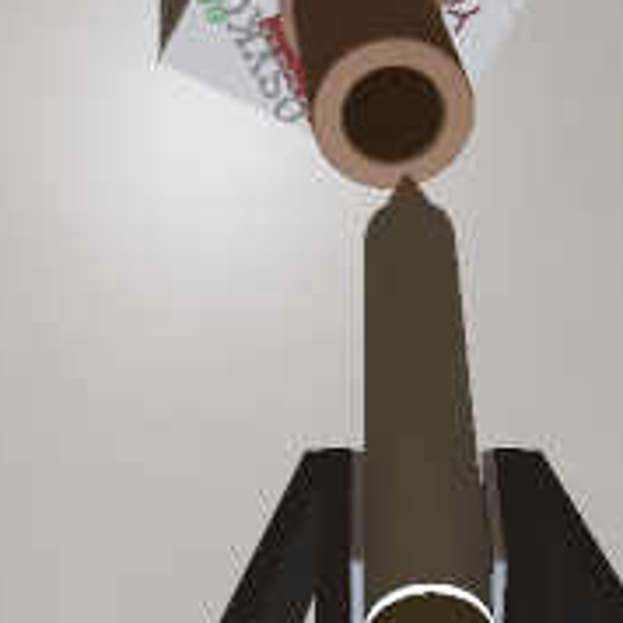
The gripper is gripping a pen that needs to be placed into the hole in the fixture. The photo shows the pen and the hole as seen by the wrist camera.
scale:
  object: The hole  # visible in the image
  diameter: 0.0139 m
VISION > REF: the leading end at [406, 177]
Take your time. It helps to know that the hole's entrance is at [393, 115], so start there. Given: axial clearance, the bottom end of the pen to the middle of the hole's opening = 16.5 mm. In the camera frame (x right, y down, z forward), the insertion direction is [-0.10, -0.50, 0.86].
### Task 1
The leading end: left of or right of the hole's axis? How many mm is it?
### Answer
left, 0.6 mm
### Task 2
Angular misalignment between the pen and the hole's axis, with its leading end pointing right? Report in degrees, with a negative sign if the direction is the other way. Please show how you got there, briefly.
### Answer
Leading end at [406, 177]
50 mm back along its center line: [417, 390]
If it were straight, that would be at [467, 387]
The difference has a component of 48.9 px left
At about 9.93 px/mm, that's 48.9 / 9.93 = 4.9 mm
Its back end leans asin(4.9 / 50) = 6° that way, so its leading end points right
=> 6
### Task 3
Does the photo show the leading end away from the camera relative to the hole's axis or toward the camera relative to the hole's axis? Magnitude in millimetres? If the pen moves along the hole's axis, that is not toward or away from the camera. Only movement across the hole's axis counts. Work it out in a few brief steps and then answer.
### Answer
Leading end at [406, 177], hole at [393, 115]
Gap along the axis ≈ 16.5 mm
Pushed straight in, it lands at [392, 126]
Its miss has a component of 9.5 px away from the camera
Scale that way ≈ 6.75 px/mm
Offset = 9.5 / 6.75 = 1.4 mm
=> away, 1.4 mm
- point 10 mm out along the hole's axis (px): [402, 145]
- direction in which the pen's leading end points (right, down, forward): [0.00, -0.51, 0.86]
